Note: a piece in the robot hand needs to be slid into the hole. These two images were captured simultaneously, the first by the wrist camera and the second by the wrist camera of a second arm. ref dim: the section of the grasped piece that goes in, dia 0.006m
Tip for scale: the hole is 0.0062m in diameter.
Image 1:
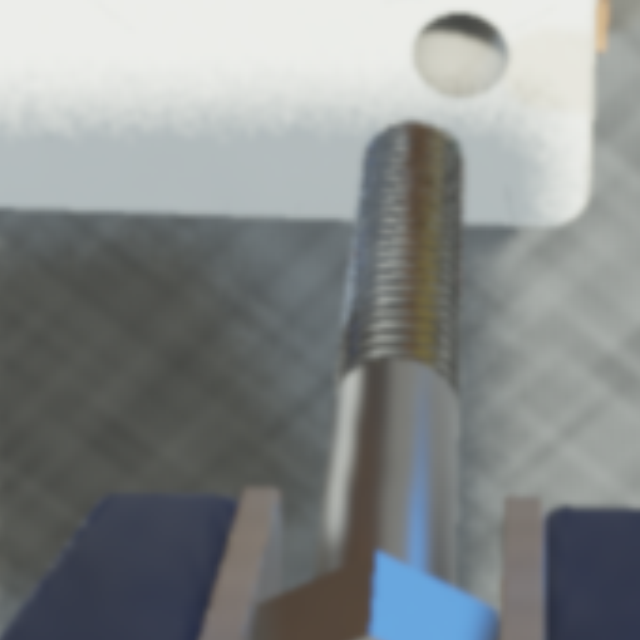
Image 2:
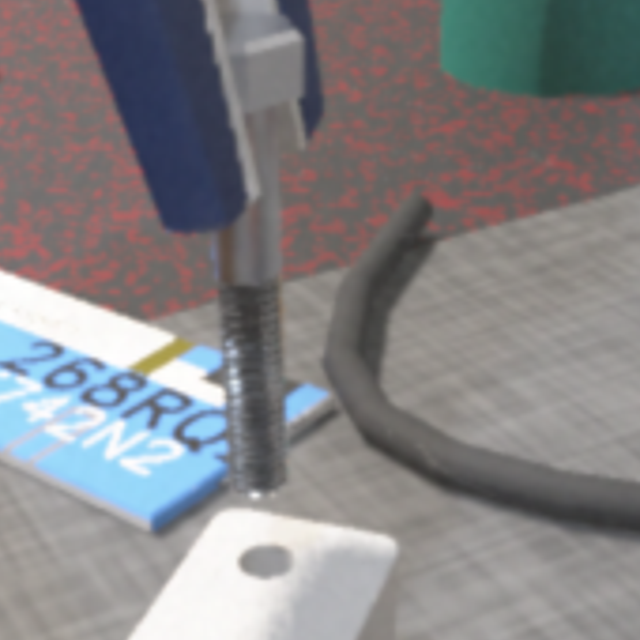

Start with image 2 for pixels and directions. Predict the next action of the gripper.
Move the piece 2 mm to the far side. Then slide it straight in.
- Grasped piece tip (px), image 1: (413, 161)
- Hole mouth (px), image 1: (460, 55)
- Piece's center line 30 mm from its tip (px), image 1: (385, 558)
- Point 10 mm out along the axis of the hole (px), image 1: (453, 143)
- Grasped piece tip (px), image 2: (258, 481)
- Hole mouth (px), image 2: (266, 561)
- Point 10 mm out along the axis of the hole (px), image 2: (262, 479)
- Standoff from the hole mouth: 11 mm
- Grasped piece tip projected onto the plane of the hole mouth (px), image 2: (263, 574)
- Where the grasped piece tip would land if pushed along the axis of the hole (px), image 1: (424, 61)
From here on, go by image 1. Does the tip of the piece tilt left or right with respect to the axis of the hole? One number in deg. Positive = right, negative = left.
-1.3
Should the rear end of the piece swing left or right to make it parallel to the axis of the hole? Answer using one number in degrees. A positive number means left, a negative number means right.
1.3
